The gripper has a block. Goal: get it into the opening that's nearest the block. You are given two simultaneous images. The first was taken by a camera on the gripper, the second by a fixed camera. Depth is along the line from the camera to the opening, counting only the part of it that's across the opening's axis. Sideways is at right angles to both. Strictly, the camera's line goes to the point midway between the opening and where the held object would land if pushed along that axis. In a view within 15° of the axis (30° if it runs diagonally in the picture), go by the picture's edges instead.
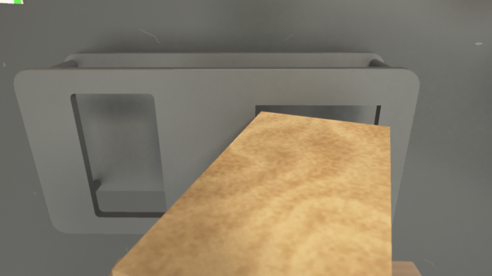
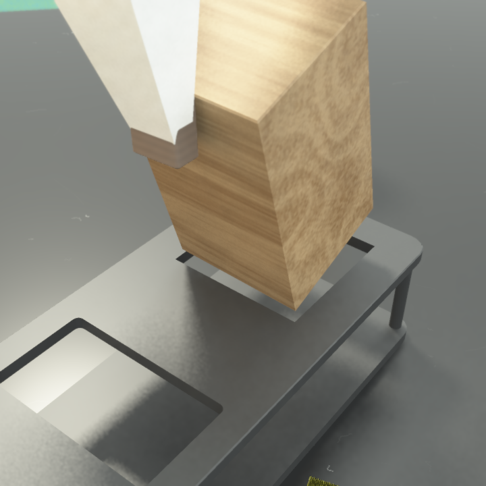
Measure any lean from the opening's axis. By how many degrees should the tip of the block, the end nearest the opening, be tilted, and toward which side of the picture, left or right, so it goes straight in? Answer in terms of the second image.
9° to the left
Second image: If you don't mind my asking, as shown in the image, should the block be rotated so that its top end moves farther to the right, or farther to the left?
Its top end should move 9° farther to the right.
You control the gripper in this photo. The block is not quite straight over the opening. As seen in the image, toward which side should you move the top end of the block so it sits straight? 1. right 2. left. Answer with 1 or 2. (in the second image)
1
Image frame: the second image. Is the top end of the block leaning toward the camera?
Yes
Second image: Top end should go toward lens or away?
away
